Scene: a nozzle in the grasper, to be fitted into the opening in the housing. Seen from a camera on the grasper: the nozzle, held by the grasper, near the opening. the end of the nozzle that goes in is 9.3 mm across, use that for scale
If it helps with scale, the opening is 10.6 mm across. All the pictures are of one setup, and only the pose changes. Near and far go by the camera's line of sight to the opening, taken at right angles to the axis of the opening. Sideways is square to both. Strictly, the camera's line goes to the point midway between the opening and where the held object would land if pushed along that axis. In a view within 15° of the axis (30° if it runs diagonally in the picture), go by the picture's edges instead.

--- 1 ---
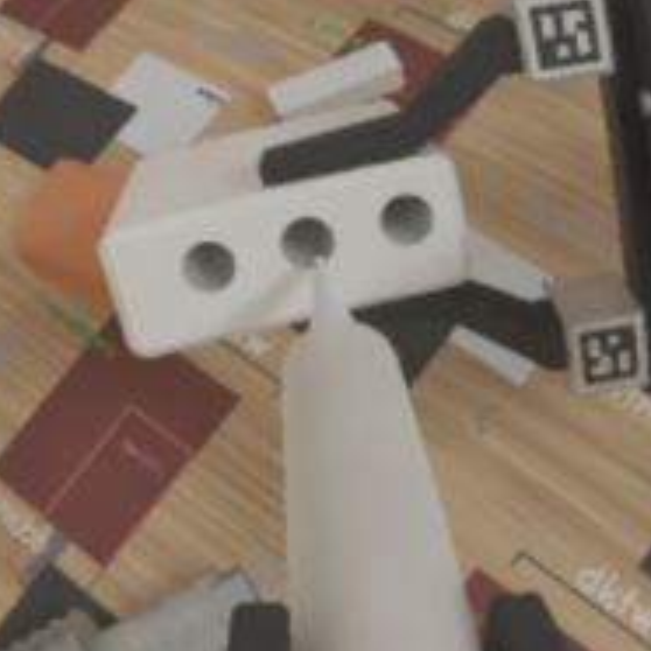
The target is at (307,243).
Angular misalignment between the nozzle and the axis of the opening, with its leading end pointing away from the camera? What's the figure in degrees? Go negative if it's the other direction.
0

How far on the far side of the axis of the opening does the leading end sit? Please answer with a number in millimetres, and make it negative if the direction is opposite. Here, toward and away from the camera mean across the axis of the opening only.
2

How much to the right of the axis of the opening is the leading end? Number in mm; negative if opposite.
1

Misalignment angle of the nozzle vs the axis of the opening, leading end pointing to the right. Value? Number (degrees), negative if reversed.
1

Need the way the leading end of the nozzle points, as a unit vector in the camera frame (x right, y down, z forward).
[0.05, -0.49, 0.87]

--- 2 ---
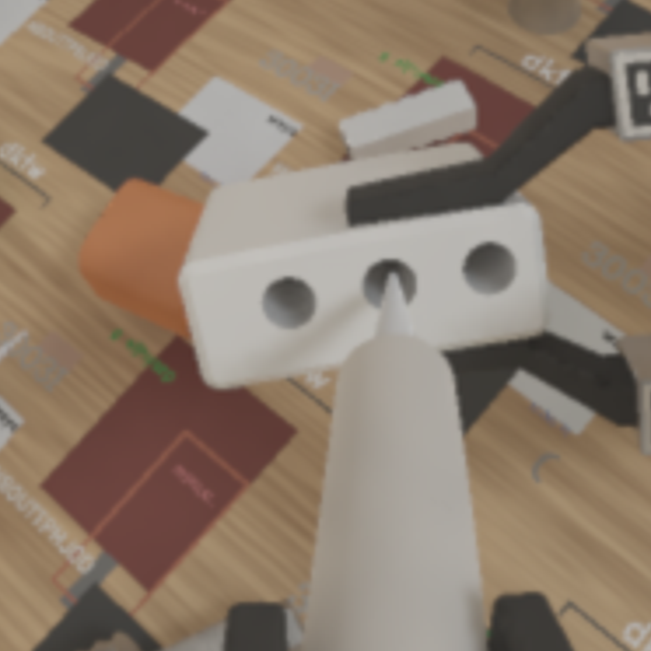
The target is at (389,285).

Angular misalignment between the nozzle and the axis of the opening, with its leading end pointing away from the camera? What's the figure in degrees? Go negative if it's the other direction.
2

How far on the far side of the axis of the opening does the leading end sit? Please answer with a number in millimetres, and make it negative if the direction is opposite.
-2

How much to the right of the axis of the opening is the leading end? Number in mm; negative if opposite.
1

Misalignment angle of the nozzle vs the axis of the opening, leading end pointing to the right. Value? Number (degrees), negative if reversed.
4

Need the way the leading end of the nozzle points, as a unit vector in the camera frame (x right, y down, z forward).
[0.17, -0.47, 0.87]

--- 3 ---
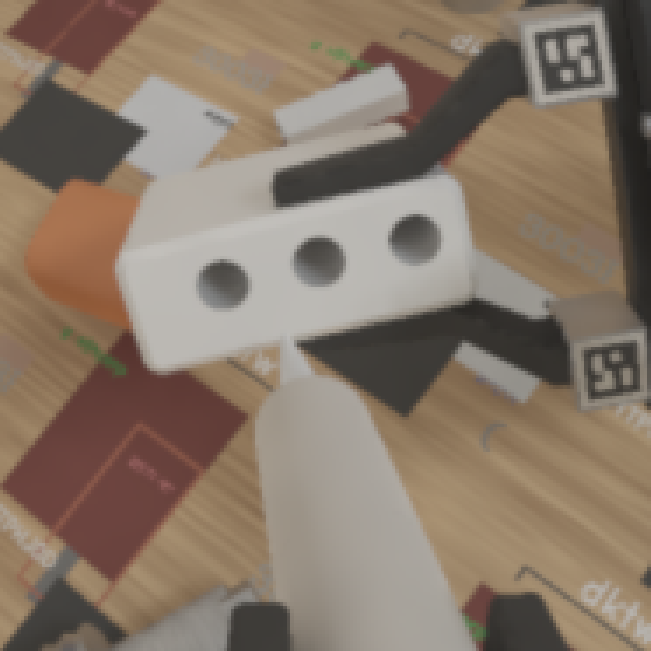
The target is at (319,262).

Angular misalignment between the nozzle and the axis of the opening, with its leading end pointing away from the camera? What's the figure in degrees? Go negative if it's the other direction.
6

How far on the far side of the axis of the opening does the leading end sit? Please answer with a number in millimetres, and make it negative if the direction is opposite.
11

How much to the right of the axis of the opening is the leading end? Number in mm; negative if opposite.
-9

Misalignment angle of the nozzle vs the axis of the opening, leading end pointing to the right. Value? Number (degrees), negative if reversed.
-3

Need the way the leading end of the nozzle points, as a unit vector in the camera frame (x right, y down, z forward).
[0.00, -0.37, 0.93]

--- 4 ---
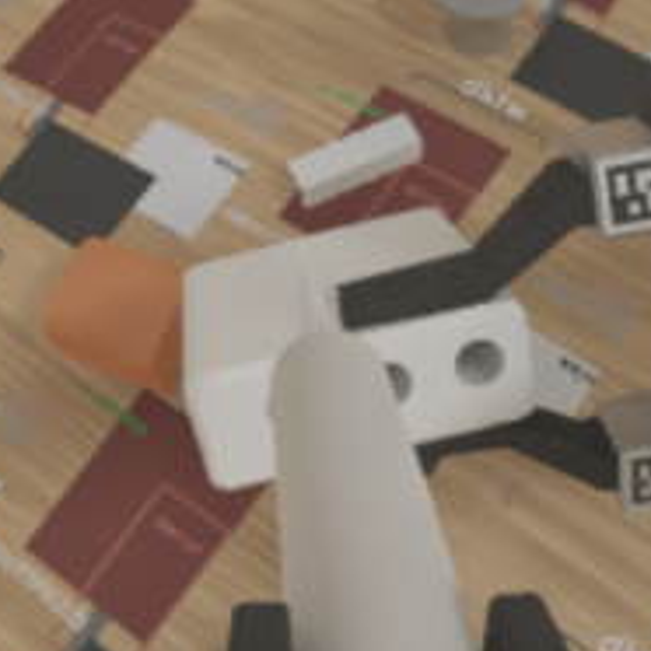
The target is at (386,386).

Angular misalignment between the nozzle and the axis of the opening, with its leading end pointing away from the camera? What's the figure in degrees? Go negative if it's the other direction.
3

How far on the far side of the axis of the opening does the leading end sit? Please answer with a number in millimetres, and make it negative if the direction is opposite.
-29

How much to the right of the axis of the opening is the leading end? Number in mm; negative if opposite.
-7

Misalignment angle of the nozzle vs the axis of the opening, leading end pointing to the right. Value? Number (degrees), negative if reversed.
2

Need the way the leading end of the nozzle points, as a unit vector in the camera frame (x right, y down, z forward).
[0.03, -0.48, 0.88]

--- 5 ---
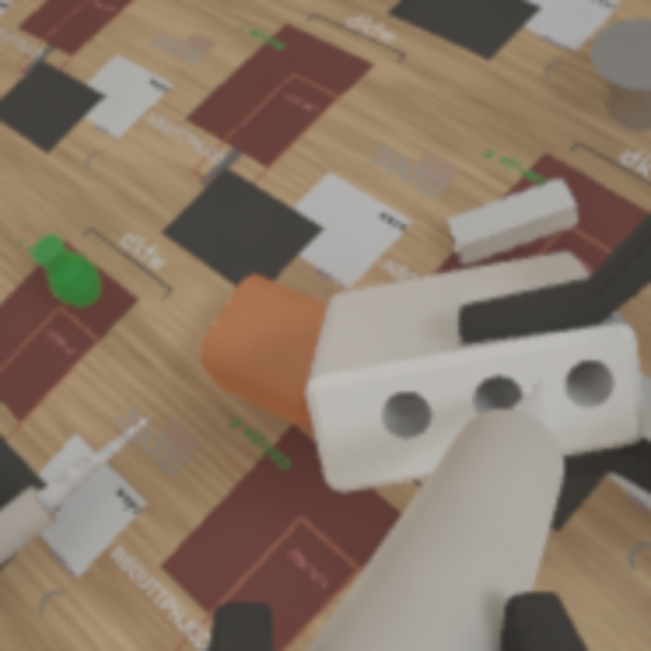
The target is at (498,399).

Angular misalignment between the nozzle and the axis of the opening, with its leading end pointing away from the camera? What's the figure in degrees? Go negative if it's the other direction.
11

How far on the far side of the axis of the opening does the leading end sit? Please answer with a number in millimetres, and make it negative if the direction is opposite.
-6

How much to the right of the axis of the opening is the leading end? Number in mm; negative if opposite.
9

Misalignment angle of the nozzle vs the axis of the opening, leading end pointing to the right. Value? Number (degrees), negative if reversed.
10

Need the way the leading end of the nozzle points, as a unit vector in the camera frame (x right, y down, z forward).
[0.41, -0.30, 0.86]

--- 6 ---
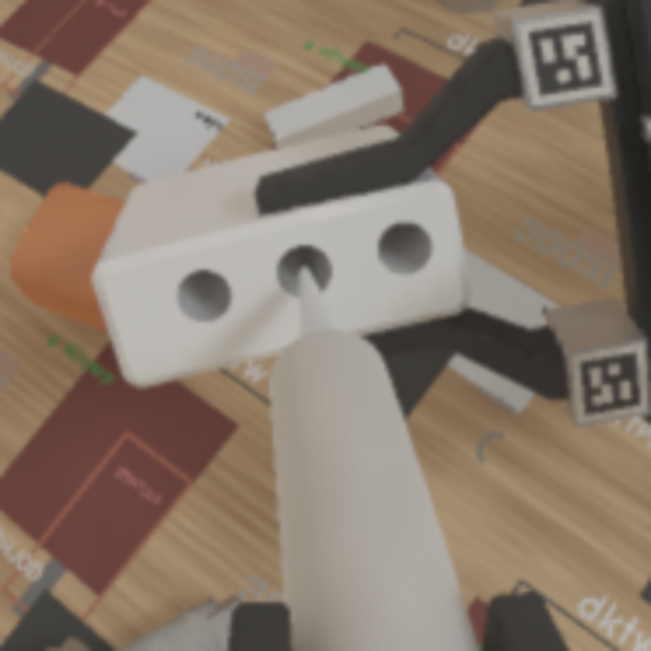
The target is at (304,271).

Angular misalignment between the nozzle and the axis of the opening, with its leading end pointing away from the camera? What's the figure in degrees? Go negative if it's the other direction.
0

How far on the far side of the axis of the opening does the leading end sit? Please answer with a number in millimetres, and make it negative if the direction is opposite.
0

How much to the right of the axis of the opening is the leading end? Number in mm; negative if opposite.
0

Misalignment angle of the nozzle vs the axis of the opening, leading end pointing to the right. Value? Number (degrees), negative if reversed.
0

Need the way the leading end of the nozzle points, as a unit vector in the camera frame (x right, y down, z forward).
[0.03, -0.48, 0.88]
